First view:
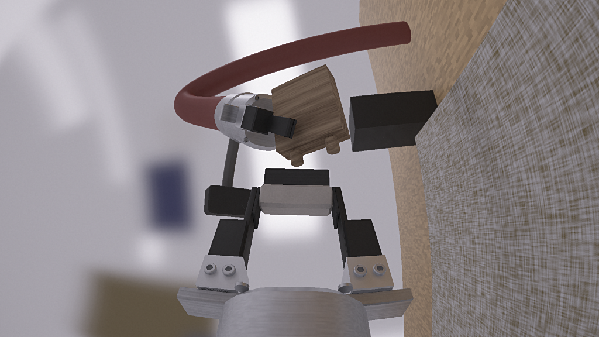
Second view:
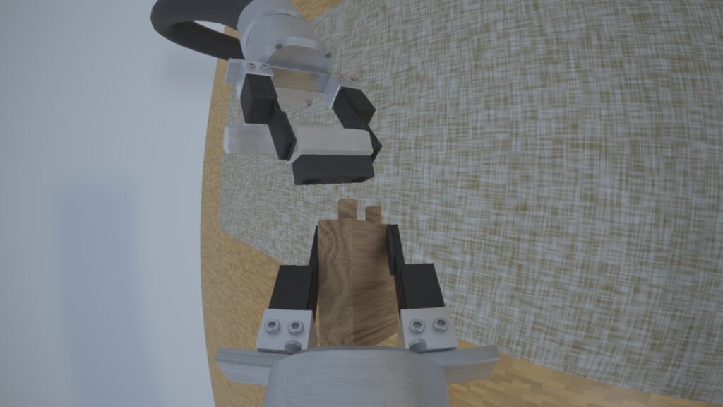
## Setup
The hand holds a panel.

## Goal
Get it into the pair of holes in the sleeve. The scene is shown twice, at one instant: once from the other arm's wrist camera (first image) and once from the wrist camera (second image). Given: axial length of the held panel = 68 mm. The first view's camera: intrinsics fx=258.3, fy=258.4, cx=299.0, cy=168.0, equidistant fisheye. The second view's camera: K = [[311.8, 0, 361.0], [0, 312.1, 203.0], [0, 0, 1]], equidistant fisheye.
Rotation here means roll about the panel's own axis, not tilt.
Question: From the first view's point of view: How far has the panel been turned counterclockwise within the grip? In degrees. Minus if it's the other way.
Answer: -29
